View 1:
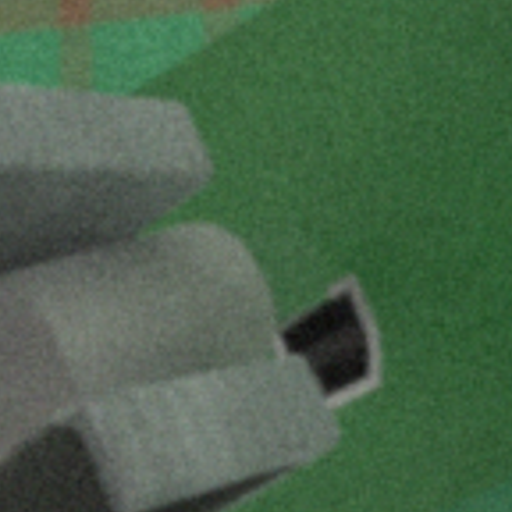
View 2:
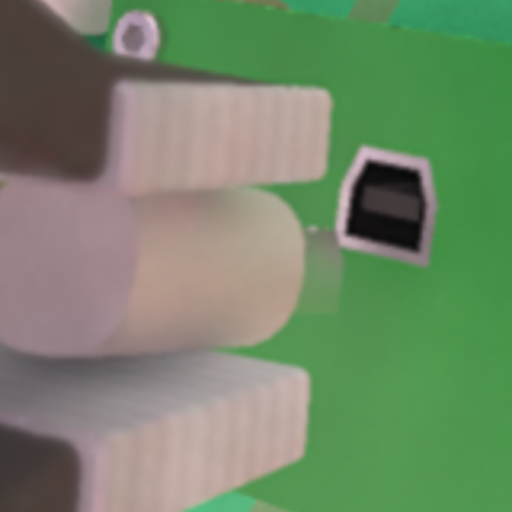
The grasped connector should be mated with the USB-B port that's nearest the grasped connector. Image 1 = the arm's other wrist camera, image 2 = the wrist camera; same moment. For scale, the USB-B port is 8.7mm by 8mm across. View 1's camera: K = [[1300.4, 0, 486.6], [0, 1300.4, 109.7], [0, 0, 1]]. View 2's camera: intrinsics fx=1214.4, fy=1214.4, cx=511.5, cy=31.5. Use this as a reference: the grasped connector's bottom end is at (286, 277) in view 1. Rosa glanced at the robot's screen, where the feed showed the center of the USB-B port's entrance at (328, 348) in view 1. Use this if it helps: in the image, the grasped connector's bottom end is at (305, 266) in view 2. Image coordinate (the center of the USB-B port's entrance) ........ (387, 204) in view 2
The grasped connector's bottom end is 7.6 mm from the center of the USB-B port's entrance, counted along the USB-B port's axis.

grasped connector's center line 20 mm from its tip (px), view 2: (178, 262)
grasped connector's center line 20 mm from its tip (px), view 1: (136, 334)
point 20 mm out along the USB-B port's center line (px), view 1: (192, 375)
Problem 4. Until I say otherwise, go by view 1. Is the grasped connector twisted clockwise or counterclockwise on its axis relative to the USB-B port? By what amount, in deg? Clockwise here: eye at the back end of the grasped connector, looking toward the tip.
5° counterclockwise
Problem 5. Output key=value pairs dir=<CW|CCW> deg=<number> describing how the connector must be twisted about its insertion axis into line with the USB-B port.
dir=CW deg=5
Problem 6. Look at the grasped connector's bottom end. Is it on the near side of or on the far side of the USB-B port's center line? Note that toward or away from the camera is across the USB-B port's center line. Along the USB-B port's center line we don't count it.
near side
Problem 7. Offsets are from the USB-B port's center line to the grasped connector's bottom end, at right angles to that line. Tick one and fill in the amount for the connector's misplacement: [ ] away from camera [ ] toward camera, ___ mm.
Toward camera, 1.4 mm
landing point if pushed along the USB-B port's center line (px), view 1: (332, 273)
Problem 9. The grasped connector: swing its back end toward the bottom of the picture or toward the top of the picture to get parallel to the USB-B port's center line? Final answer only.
up
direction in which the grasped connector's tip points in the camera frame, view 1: [0.40, -0.09, 0.91]
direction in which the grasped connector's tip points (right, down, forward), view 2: [0.34, 0.19, 0.92]
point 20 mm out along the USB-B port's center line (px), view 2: (264, 220)
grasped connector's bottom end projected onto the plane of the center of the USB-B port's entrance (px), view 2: (349, 258)
